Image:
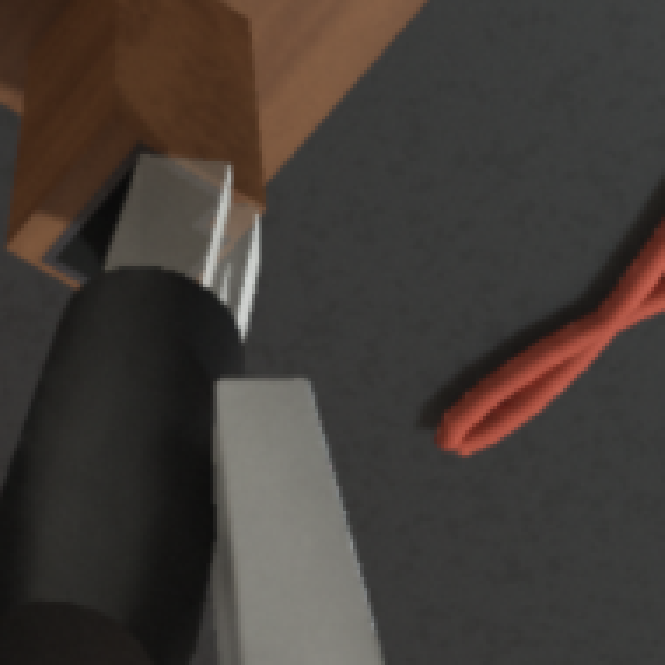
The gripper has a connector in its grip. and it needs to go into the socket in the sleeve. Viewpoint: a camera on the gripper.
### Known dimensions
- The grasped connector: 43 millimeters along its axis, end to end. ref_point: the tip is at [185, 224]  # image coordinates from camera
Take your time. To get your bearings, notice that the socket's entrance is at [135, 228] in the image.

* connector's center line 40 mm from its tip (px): [78, 641]
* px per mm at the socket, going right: 12.9
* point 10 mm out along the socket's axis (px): [133, 315]
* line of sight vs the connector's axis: 34.2°
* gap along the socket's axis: 5 mm
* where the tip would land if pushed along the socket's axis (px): [184, 182]
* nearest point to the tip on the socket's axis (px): [134, 272]
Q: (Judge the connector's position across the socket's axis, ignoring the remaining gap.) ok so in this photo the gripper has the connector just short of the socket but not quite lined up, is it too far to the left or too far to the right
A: too far to the right
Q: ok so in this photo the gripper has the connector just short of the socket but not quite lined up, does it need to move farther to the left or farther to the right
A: farther to the left
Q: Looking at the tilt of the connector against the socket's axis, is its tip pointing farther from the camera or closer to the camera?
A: farther
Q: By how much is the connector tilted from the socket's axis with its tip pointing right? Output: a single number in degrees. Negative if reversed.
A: +9.1
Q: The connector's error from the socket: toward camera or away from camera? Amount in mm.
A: Toward camera, 4 mm.
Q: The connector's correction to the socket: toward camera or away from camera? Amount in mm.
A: Away from camera, 4 mm.
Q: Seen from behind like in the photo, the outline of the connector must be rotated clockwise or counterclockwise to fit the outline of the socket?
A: clockwise
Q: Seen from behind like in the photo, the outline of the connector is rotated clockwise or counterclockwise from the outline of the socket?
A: counterclockwise
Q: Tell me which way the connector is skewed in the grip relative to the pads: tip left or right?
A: right
